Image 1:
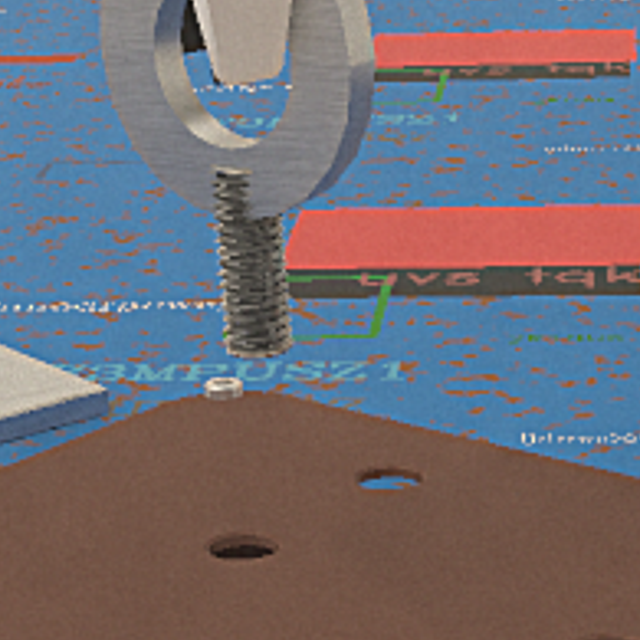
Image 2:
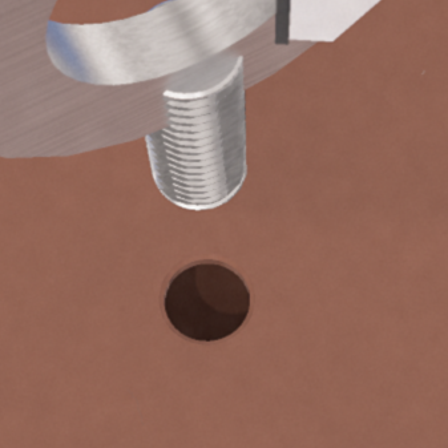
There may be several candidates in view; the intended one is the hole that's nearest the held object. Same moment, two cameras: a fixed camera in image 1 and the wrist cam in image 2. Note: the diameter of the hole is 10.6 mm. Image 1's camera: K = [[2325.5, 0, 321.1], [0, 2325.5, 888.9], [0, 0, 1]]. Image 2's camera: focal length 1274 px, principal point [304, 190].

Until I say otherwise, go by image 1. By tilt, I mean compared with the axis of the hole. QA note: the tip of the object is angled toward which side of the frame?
Right
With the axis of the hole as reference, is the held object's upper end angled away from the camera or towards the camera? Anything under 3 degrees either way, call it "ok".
ok
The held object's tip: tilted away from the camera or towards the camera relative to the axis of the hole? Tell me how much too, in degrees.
0.9 degrees towards
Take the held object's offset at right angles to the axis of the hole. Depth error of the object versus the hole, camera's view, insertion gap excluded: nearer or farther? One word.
farther
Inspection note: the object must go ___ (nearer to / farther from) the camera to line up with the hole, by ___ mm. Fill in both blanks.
Nearer to, 2.4 mm
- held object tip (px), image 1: [259, 349]
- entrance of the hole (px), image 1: [243, 545]
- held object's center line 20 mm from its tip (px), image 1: [247, 209]
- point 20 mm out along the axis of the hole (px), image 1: [235, 416]
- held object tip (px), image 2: [199, 167]
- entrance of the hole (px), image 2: [207, 298]
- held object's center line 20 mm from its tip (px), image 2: [190, 80]
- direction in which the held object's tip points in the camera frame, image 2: [-0.04, 0.37, 0.93]
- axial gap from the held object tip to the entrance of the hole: 28.9 mm
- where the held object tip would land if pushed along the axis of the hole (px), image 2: [202, 261]
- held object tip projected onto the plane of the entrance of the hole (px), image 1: [270, 537]
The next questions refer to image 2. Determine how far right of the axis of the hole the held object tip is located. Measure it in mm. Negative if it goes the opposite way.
-0.4
